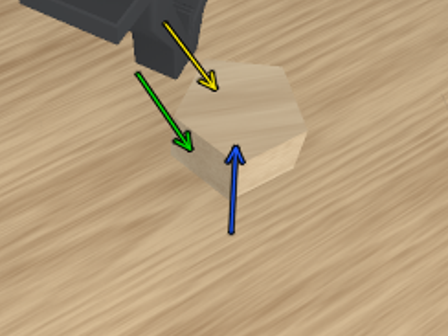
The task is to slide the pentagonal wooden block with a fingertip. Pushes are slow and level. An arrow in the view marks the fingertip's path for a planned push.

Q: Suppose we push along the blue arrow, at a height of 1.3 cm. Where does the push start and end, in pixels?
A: From [231, 232] to [235, 147]

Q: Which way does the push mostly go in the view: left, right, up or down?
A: up

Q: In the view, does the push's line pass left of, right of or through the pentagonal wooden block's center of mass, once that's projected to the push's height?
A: Through it

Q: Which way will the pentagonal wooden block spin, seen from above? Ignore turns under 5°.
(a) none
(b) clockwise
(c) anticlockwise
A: a
